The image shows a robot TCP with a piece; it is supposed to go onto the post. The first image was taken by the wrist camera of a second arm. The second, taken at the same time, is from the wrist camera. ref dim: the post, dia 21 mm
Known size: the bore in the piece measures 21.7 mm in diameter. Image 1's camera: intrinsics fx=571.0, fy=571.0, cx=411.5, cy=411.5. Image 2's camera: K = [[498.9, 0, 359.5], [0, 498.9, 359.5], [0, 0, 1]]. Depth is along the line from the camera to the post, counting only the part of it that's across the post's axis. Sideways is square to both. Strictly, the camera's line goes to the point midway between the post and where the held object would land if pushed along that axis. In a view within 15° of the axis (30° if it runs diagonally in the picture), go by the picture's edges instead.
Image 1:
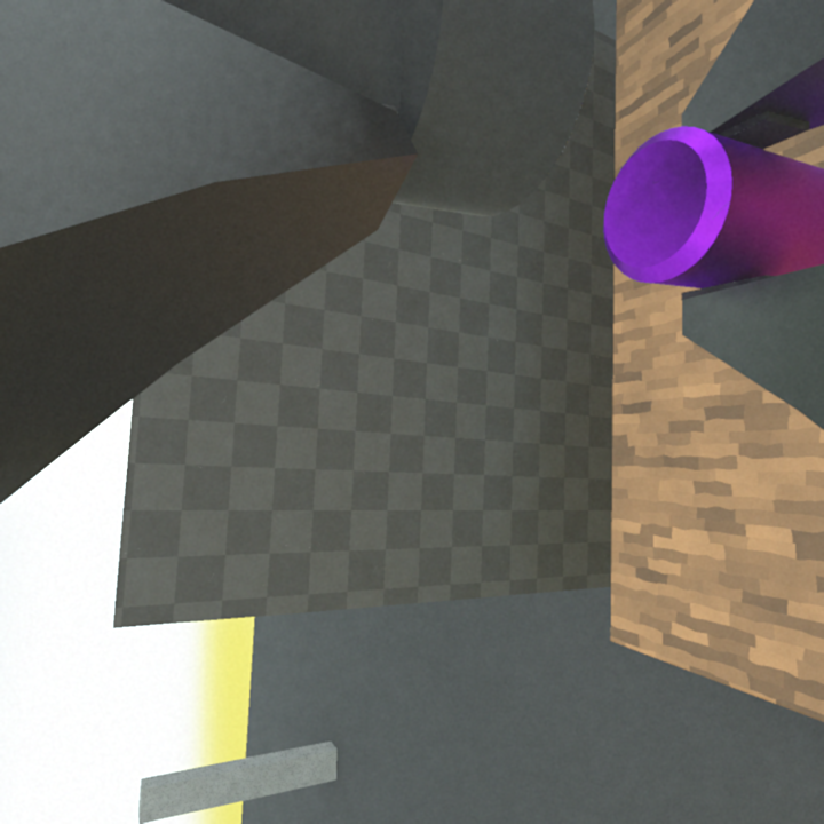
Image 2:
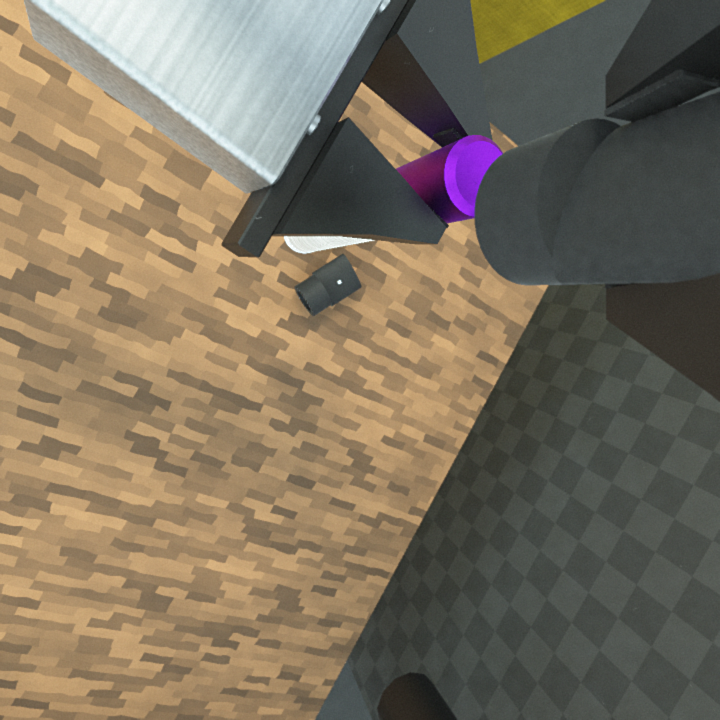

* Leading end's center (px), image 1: (505, 92)
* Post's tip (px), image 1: (650, 205)
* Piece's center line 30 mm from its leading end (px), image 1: (274, 26)
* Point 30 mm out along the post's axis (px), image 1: (474, 168)
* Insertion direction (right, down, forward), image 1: [0.88, -0.03, 0.48]
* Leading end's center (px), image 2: (529, 217)
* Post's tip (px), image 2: (482, 175)
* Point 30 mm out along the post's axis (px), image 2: (571, 146)
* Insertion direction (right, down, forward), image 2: [-0.39, -0.14, 0.91]
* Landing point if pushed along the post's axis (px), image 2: (472, 226)
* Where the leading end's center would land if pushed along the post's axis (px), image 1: (623, 127)
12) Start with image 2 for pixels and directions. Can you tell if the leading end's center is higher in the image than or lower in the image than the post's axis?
Lower
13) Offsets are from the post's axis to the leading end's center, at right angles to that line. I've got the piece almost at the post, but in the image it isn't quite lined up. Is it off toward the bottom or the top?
bottom
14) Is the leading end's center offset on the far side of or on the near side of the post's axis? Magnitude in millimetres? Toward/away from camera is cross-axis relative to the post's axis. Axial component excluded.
Near side, 6.0 mm
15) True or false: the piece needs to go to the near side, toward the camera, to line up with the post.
False
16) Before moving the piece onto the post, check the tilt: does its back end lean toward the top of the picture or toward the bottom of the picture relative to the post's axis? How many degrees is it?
Up, 0.9 deg
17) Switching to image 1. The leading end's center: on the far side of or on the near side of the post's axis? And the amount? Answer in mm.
Far side, 10.4 mm
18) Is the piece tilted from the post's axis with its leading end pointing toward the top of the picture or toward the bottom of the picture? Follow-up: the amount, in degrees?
Up, 0.4 deg
